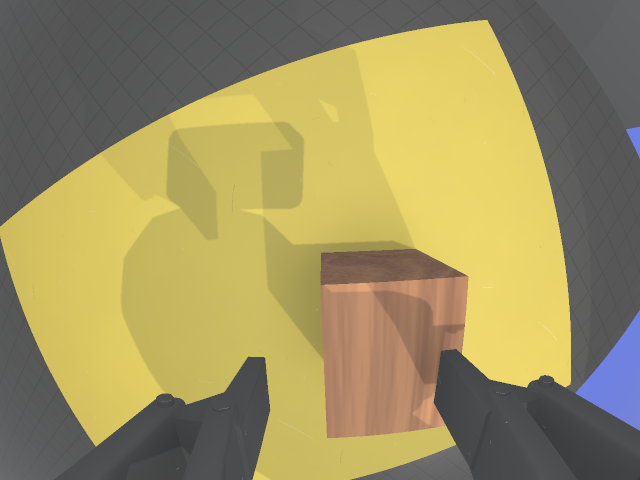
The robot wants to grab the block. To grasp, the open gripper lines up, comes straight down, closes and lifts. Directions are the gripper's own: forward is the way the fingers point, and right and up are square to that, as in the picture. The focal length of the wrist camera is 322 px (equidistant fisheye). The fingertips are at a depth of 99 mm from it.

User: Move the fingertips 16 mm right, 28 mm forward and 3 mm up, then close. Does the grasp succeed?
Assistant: Yes.
